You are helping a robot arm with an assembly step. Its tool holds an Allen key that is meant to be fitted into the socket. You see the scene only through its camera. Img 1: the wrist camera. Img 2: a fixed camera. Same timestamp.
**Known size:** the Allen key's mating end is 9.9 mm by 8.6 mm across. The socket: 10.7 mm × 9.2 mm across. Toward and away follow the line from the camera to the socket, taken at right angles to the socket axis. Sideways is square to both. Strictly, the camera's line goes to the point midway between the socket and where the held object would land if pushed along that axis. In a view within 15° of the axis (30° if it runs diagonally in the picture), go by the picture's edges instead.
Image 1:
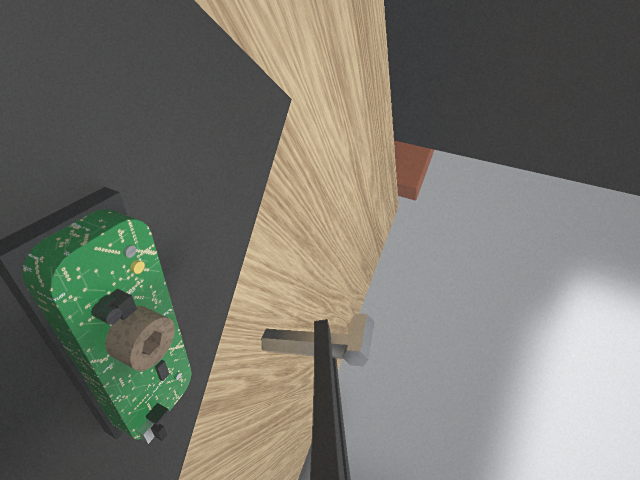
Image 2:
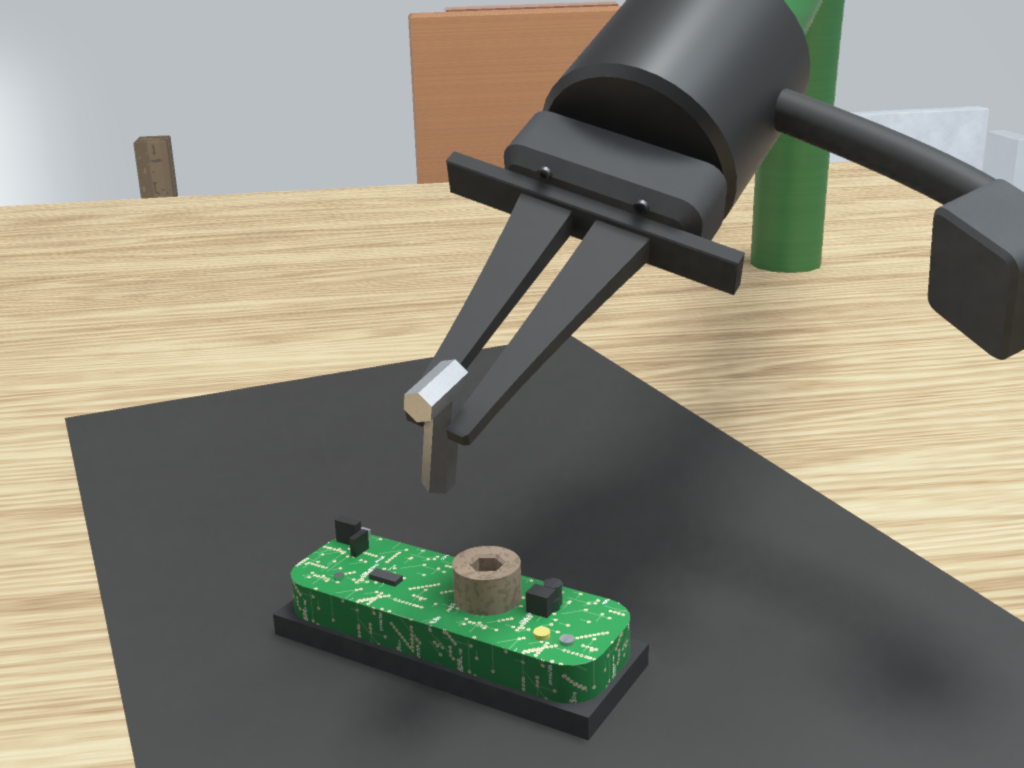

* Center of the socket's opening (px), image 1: (154, 343)
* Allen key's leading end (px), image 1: (265, 340)
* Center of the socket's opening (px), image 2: (486, 562)
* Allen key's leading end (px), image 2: (438, 484)
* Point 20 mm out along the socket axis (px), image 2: (484, 506)
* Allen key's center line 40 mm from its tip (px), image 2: (444, 377)
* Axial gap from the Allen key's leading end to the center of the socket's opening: 37.0 mm
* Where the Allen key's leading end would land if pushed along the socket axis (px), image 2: (443, 594)
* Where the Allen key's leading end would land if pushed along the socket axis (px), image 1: (193, 307)
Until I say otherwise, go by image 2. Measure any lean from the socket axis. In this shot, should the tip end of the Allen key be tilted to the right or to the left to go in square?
It should be tilted to the right.
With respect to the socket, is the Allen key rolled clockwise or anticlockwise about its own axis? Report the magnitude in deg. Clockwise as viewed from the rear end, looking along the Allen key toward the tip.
Anticlockwise, 0.7°
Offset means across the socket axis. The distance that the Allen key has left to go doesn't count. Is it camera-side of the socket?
Yes.
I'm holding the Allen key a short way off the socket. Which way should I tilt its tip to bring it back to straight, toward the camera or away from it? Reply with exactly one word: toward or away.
toward
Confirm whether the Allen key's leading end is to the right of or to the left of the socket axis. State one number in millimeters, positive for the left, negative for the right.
13.7
